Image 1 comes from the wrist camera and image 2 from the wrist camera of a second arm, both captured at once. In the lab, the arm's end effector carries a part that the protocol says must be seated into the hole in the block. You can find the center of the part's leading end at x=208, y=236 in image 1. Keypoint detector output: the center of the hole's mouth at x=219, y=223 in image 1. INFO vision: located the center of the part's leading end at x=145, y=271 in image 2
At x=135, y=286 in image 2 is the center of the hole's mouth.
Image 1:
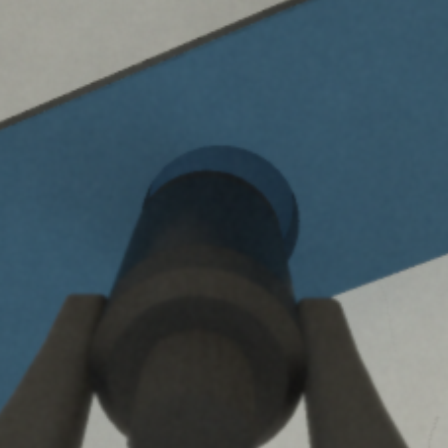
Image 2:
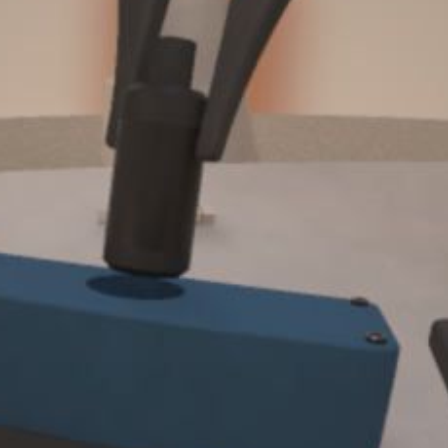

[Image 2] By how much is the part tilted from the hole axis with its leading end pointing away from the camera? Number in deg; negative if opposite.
-3
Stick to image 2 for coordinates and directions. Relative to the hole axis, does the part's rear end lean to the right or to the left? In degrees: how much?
Right, 2°
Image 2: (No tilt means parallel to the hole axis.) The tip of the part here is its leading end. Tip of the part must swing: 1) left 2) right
2
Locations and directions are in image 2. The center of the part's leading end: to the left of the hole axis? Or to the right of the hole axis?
Right
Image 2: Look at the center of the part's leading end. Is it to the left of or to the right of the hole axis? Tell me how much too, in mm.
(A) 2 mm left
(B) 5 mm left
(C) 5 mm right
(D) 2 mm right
D
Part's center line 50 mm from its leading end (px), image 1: x=194, y=410
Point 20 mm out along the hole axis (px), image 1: x=218, y=260
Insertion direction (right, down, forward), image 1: [0.04, -0.23, 0.97]
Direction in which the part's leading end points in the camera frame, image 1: [0.04, -0.29, 0.96]
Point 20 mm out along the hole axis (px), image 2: x=142, y=205
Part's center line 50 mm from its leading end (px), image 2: x=171, y=65
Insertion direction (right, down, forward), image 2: [-0.10, 0.98, 0.18]
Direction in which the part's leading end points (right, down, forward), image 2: [-0.13, 0.98, 0.12]
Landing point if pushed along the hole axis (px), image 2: x=143, y=287
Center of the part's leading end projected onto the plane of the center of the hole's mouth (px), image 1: x=208, y=230
